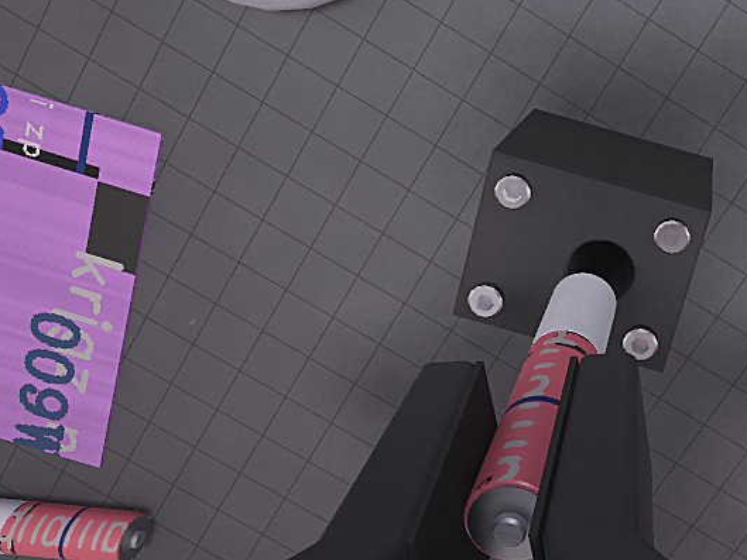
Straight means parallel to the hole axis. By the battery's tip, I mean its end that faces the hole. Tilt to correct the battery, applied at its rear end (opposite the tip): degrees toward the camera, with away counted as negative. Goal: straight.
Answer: 2°
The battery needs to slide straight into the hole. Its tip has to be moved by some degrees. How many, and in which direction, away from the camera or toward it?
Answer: 2 degrees, away from the camera.
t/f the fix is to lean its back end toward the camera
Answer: true
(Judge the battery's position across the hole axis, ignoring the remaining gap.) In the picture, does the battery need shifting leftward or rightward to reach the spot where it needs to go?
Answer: It needs shifting rightward.
